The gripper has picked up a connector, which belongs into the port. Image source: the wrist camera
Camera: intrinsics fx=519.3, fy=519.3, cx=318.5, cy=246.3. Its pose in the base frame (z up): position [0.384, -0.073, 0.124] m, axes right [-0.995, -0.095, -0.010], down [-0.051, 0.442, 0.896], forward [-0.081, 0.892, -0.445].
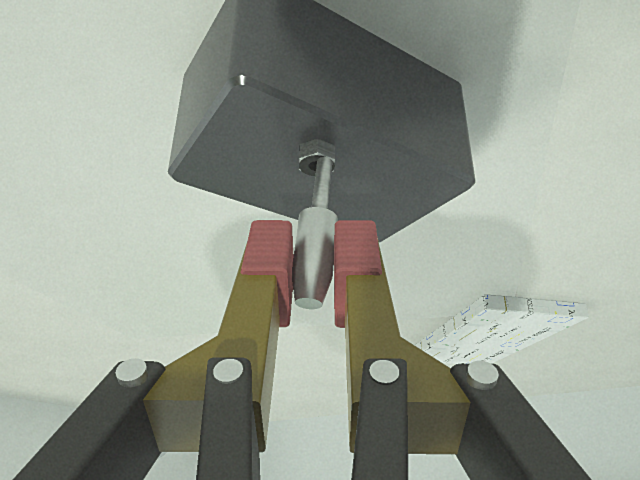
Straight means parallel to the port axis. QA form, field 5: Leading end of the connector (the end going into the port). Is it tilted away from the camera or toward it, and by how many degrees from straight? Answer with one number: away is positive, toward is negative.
3°
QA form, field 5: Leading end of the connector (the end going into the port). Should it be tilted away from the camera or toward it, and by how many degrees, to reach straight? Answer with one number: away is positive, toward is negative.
-3°
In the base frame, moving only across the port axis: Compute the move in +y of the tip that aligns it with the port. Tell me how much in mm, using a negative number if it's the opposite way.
+3.3
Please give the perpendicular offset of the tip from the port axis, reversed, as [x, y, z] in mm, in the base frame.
[1.9, 3.3, 0.0]
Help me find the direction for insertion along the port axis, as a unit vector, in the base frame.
[0.00, 0.00, -1.00]
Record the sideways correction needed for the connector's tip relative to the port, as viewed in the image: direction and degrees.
Left, 5°
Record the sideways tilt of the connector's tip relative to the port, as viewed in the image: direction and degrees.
Right, 5°
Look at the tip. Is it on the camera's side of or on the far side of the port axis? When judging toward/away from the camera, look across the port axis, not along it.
Camera's side
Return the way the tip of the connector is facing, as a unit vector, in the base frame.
[-0.09, 0.04, -0.99]
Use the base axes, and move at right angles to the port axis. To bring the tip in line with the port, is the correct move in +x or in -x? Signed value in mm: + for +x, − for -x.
+1.9
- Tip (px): (325, 160)
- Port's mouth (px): (316, 166)
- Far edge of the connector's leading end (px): (324, 163)
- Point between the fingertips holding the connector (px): (313, 248)
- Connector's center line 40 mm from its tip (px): (308, 300)
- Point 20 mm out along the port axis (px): (315, 232)
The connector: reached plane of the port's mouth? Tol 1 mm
Yes
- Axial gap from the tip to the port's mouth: 0.3 mm
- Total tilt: 6°
